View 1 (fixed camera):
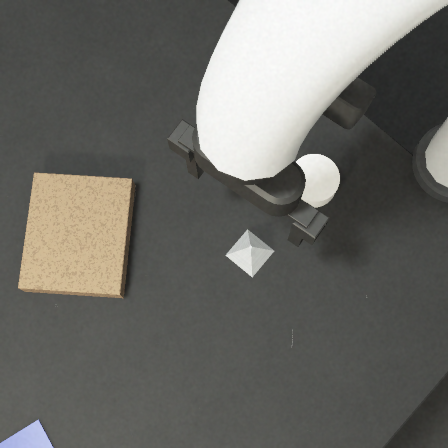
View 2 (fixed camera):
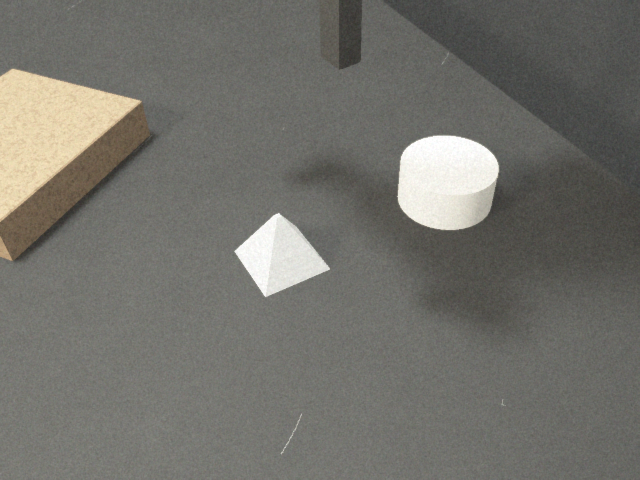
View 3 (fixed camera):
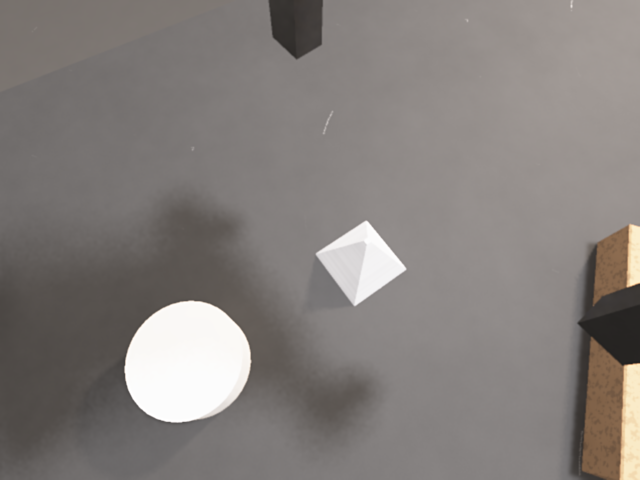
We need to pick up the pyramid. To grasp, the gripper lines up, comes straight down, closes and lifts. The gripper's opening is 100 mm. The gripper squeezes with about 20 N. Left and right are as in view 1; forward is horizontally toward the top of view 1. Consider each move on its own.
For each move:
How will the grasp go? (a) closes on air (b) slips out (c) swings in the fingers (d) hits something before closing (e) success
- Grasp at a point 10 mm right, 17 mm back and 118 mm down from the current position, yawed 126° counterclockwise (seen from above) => b
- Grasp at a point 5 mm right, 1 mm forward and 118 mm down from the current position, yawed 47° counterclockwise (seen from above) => b
